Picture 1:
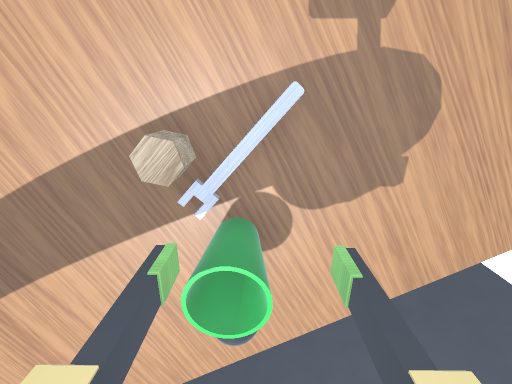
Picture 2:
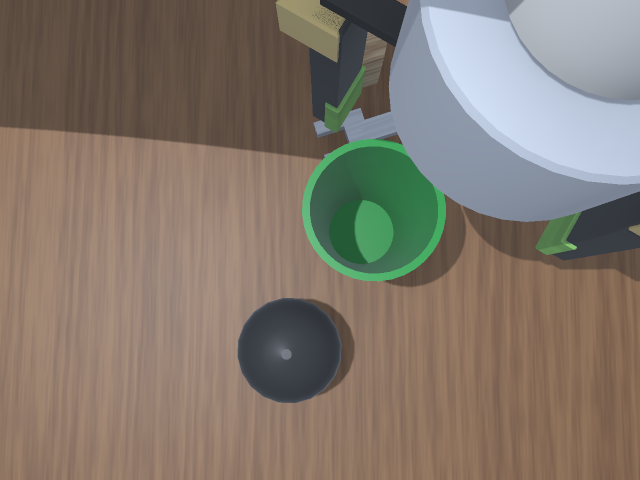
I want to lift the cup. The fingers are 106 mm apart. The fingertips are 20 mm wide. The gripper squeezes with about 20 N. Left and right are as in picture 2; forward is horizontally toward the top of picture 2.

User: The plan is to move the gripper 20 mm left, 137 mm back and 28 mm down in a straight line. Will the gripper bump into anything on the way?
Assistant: Yes
